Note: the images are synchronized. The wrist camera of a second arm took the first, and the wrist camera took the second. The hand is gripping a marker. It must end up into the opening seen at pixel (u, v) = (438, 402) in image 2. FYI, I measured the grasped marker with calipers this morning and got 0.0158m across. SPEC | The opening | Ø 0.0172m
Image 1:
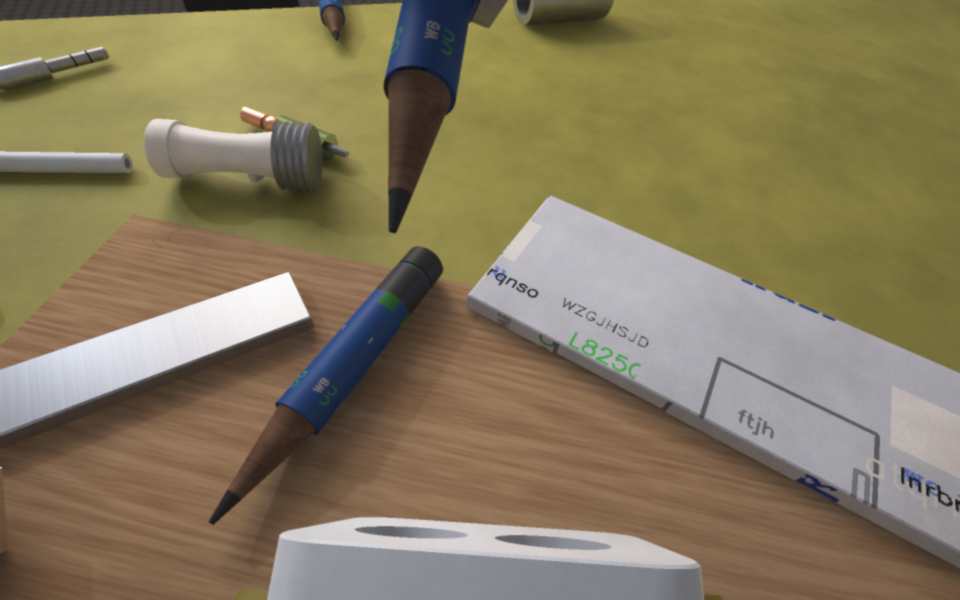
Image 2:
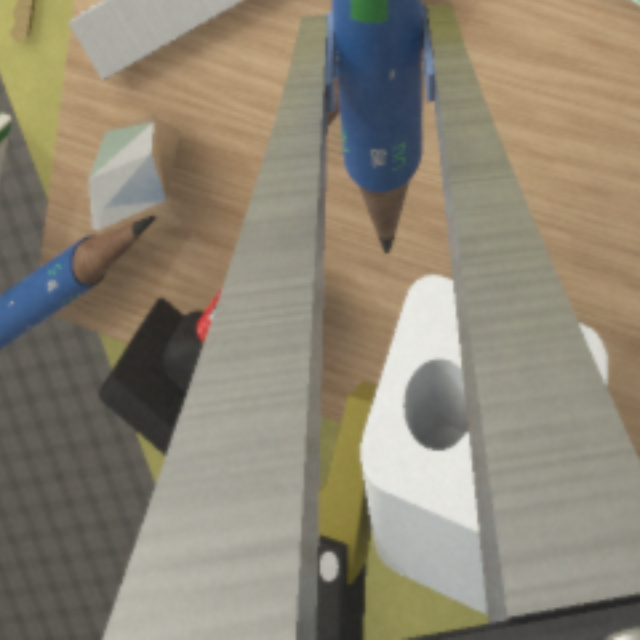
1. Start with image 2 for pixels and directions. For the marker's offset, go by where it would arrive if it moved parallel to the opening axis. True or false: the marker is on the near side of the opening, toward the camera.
False
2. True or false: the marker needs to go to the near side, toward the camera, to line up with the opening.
True
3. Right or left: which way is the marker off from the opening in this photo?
It's off to the left.
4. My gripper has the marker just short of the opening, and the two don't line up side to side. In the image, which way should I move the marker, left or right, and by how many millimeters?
Right, 8.6 mm
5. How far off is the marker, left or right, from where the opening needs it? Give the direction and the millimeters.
8.6 mm left
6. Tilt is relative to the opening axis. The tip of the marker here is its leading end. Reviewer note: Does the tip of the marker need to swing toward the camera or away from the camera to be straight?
The tip needs to swing 3° toward the camera.
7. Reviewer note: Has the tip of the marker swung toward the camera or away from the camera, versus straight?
The tip has swung 3° away from the camera.
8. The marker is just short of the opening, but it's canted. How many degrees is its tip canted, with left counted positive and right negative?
+2°
